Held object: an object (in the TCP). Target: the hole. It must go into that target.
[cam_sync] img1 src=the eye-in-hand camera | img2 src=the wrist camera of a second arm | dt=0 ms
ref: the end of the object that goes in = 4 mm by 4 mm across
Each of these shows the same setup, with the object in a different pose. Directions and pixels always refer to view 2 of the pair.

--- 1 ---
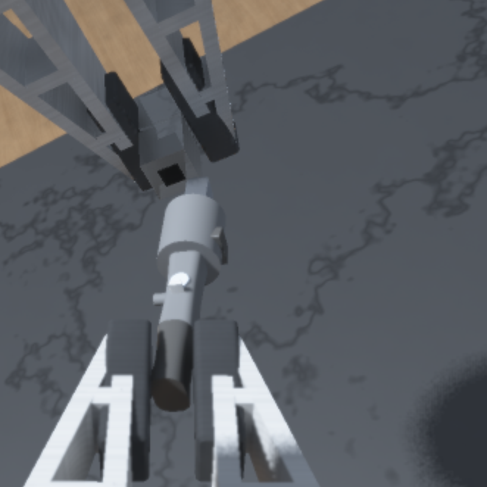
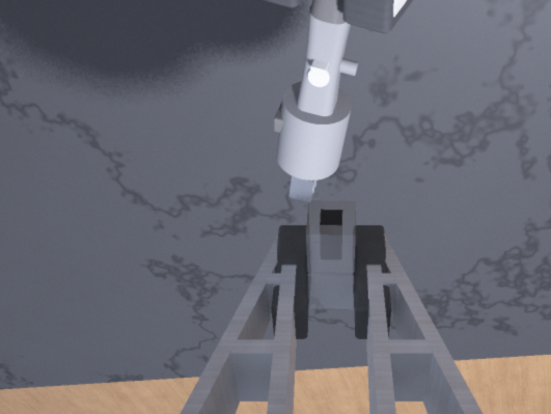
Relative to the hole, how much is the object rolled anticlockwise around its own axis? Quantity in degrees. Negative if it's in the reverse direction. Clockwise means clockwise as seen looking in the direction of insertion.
-10

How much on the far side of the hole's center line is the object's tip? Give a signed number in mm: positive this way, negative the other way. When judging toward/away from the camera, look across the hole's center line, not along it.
0.8

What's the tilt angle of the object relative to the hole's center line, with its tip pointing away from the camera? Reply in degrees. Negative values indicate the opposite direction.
3

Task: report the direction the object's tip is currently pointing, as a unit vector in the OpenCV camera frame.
[-0.15, 0.65, 0.75]

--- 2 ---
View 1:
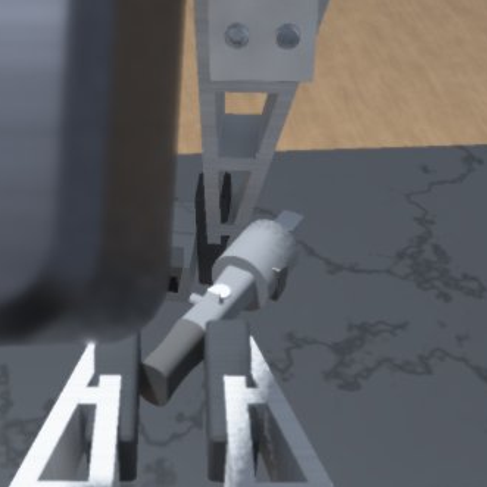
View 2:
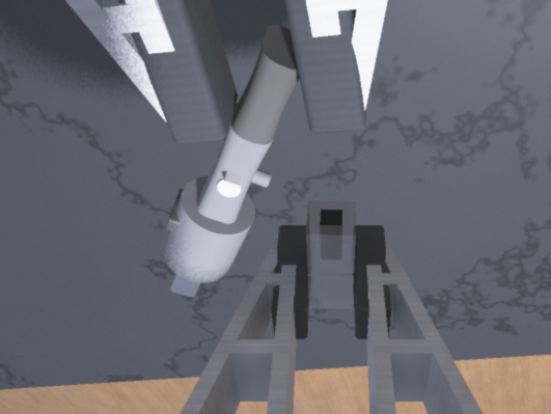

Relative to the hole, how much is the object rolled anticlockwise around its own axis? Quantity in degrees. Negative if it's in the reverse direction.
-1

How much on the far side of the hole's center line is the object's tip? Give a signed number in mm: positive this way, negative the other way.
-13.1

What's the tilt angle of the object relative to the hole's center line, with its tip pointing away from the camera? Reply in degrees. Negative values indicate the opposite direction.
5

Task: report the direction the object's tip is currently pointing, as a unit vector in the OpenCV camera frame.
[-0.41, 0.62, 0.67]

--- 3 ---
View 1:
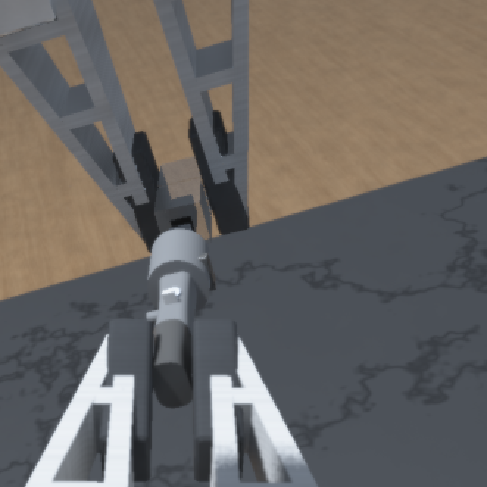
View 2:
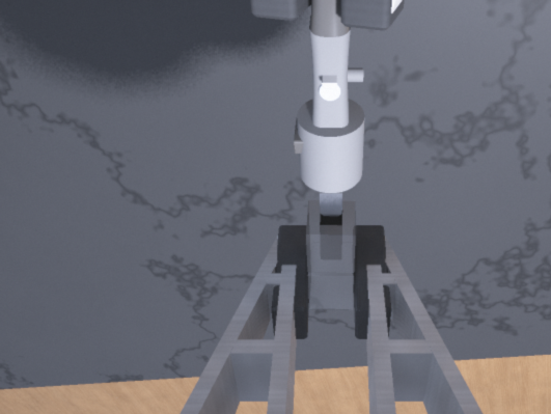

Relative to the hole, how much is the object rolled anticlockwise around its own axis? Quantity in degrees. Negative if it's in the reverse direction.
0

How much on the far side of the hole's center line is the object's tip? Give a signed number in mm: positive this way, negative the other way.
0.0

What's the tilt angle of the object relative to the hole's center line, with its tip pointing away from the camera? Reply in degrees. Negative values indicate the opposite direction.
0

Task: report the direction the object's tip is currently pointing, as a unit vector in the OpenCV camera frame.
[0.00, 0.68, 0.73]

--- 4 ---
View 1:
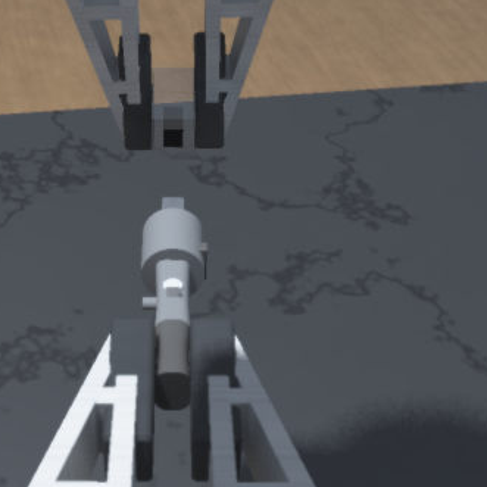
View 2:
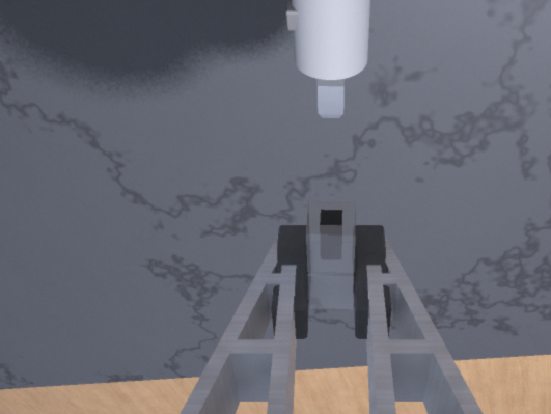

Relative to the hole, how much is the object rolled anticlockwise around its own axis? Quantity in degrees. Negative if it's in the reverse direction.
0

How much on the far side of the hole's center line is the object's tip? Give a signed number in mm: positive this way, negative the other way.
0.0

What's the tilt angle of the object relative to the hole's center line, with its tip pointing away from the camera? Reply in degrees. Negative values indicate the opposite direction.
0

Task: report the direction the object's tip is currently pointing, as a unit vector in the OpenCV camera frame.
[0.00, 0.68, 0.73]

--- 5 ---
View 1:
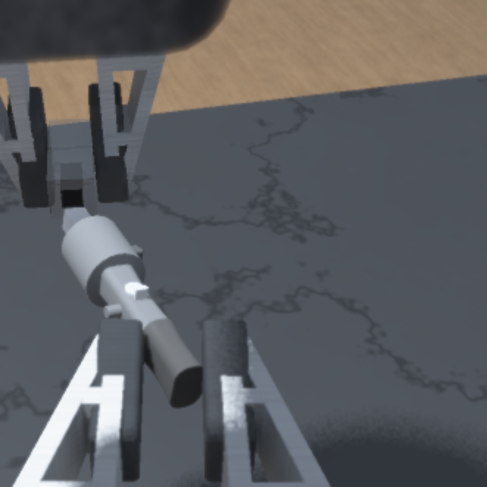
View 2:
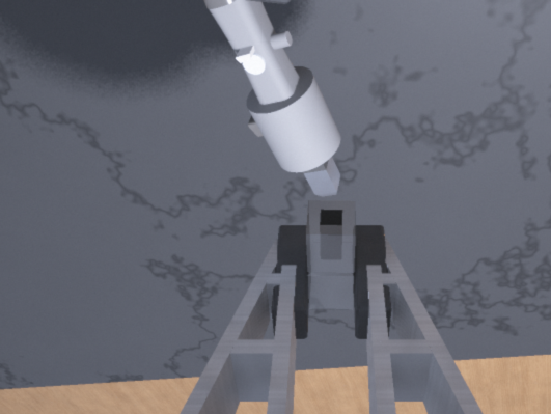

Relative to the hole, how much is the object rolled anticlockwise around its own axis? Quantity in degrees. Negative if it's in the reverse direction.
-9

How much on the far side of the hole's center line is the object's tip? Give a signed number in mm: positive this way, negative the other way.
-3.4

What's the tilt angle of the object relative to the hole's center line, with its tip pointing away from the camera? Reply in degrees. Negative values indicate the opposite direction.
-1

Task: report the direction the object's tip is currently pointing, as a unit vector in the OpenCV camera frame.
[0.36, 0.65, 0.67]

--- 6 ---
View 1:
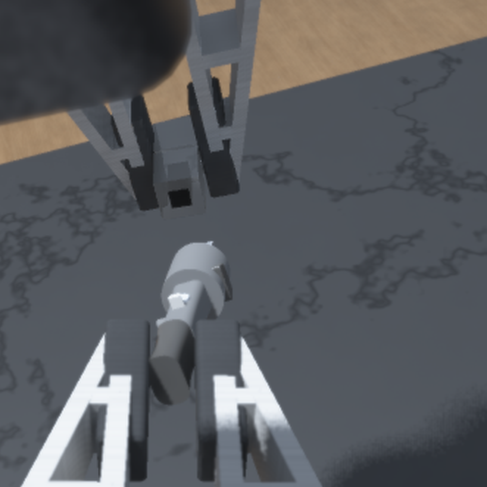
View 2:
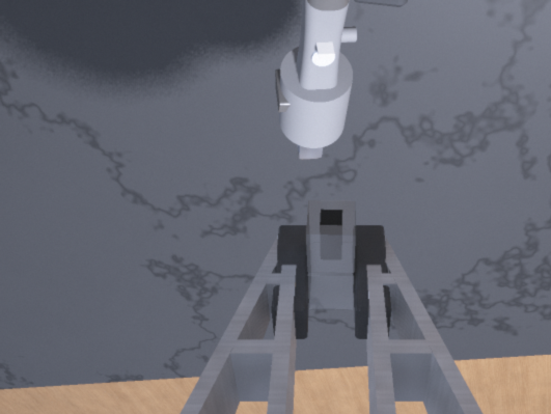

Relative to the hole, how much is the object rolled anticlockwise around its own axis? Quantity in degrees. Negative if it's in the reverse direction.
10

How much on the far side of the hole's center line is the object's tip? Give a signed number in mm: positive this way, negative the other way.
5.5

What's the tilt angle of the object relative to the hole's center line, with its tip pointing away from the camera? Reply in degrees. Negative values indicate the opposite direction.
17

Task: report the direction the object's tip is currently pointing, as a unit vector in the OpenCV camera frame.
[-0.09, 0.44, 0.89]
